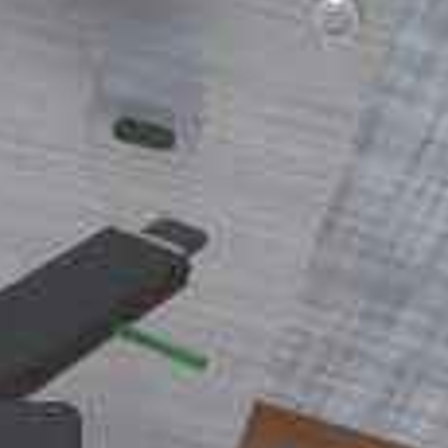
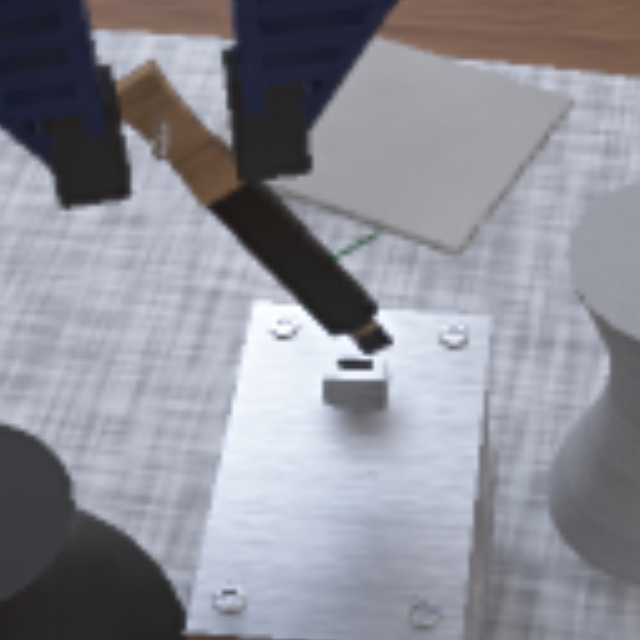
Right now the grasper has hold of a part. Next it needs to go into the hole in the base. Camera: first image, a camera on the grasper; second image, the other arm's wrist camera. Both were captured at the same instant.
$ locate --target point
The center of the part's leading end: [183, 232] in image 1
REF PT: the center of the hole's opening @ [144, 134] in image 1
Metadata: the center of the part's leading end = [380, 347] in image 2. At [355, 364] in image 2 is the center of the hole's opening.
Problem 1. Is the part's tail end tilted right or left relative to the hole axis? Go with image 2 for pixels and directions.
Left
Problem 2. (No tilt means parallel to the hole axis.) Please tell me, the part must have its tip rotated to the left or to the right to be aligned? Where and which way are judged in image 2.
To the left.
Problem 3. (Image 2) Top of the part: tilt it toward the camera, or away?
Toward
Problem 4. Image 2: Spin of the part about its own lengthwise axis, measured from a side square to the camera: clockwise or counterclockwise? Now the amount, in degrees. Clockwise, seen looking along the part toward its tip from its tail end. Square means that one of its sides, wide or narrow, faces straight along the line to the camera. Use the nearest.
Hard to tell from this view: probably between 52° clockwise and 3° clockwise. A closer look or another angle would help.
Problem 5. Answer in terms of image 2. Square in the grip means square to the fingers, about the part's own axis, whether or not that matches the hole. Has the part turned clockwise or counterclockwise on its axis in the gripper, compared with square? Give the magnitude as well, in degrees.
9° clockwise
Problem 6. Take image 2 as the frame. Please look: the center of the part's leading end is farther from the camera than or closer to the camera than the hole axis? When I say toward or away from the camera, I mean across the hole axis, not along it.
Closer
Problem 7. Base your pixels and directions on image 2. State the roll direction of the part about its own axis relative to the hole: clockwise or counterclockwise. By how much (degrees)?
10° counterclockwise
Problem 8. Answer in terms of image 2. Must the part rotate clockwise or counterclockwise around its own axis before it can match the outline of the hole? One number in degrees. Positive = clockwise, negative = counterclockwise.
10
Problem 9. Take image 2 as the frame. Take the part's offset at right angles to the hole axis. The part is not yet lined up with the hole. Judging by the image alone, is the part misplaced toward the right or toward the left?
Toward the right
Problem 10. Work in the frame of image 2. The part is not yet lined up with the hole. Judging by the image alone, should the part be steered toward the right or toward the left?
Toward the left
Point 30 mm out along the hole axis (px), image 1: [147, 340]
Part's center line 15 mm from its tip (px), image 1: [84, 295]
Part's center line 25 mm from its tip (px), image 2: [275, 237]
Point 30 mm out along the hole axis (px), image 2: [345, 216]
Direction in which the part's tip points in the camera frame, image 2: [0.57, 0.56, 0.60]
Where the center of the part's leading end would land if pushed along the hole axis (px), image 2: [381, 384]
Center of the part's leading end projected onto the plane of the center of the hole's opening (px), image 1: [181, 183]
